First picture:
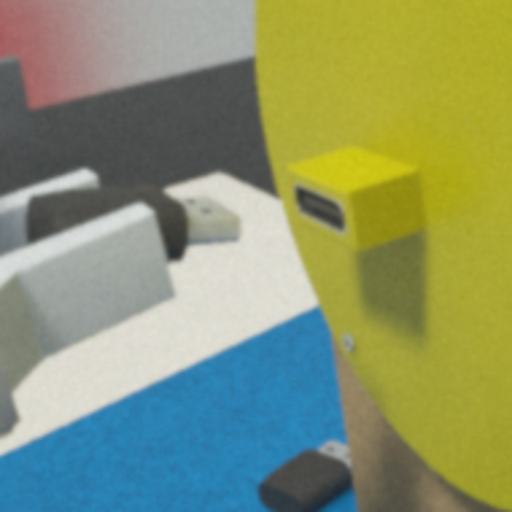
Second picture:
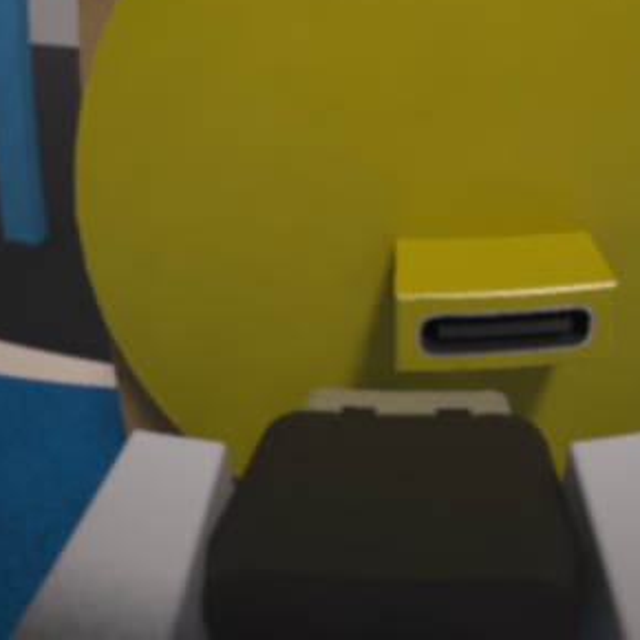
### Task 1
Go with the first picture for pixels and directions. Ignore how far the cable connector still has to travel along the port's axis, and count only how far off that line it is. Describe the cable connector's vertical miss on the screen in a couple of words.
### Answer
Too far up

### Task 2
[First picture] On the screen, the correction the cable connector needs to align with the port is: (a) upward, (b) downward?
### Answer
(b) downward

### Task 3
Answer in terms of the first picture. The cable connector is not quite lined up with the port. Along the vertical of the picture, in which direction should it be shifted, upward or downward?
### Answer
Downward

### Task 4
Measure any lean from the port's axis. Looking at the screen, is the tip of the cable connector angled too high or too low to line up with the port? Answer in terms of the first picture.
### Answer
Too low

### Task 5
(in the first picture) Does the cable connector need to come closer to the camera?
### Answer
Yes.

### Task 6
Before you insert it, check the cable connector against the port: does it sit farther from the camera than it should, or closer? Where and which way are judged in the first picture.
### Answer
Farther
